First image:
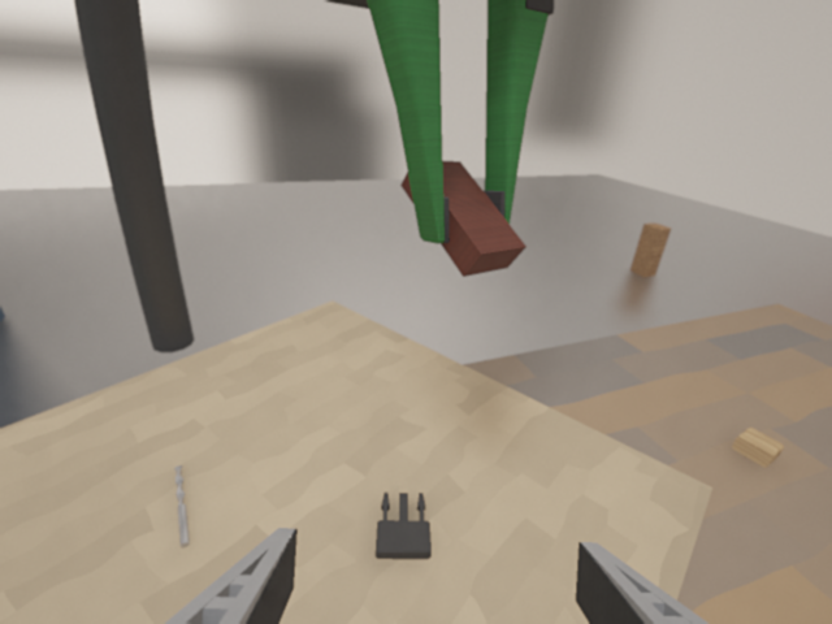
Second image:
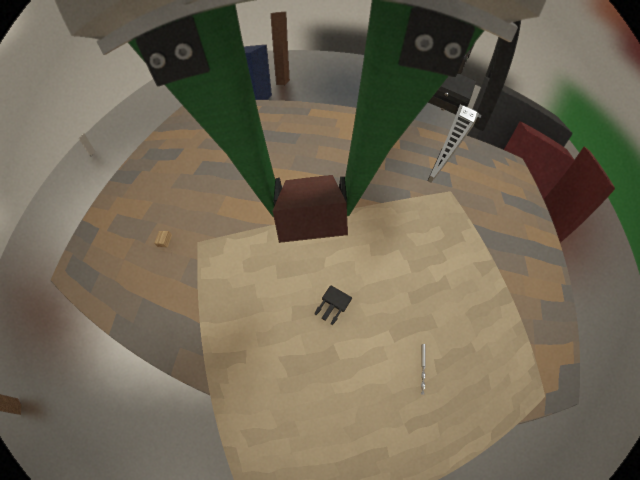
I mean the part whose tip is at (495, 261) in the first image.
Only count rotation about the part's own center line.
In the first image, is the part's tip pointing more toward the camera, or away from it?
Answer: Toward
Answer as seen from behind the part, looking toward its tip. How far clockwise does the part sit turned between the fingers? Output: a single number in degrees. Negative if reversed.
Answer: -5.2
